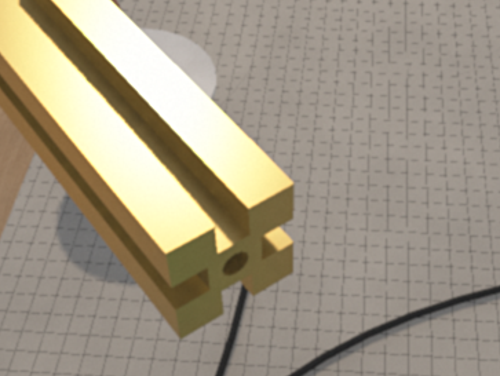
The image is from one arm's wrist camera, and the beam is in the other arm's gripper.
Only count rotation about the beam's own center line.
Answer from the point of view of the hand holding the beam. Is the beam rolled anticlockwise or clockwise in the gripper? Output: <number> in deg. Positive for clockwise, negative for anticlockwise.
+24
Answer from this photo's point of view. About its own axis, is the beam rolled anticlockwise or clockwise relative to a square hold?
Anticlockwise
